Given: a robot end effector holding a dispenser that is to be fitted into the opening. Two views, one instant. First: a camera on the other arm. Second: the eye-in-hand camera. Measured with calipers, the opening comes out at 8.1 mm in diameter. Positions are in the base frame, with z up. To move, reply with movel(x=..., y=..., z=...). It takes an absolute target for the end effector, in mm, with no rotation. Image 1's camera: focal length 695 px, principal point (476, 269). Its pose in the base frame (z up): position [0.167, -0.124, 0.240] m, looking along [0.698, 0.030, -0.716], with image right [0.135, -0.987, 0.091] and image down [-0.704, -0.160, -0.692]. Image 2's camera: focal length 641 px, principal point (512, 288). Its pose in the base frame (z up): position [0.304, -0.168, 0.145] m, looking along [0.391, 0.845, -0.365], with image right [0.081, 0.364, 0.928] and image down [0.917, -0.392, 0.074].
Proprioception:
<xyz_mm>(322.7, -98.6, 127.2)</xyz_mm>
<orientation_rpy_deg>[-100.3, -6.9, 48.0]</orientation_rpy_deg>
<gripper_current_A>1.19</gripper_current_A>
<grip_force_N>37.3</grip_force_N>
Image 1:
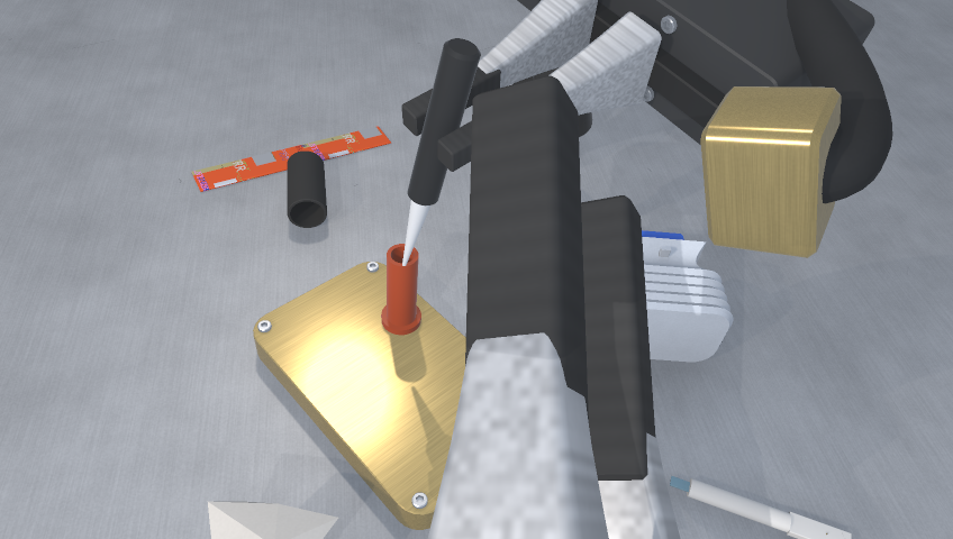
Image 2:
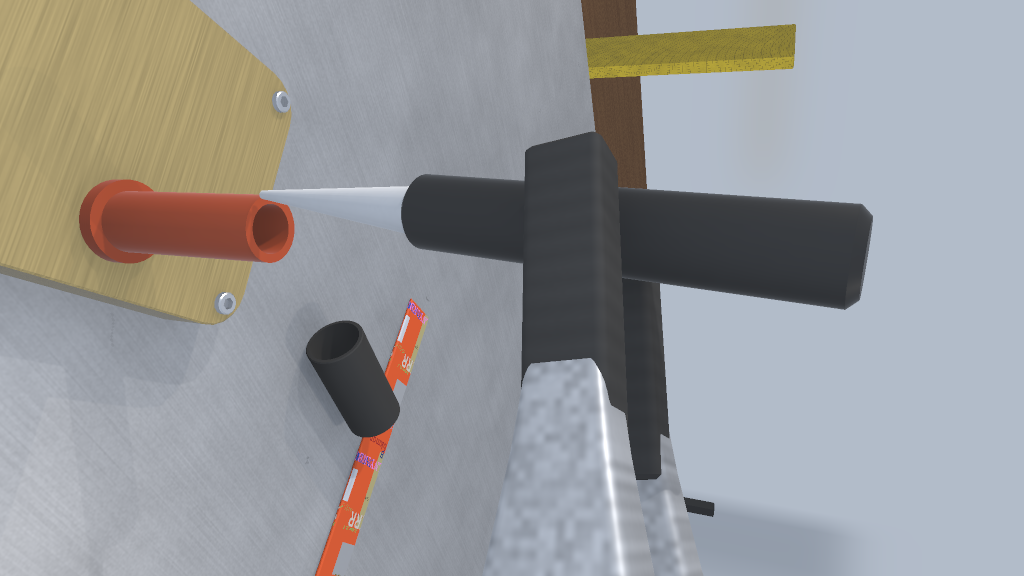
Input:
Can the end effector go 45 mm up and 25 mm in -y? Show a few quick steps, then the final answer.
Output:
Now at (322.7, -98.6, 127.2)
Move by (0.0, -25.0, 45.0)
x: 322.7 + 0.0 = 322.7
y: -98.6 - 25.0 = -123.6
z: 127.2 + 45.0 = 172.2
Answer: movel(x=322.7, y=-123.6, z=172.2)
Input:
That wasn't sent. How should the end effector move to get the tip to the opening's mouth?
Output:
movel(x=328.9, y=-96.8, z=125.4)
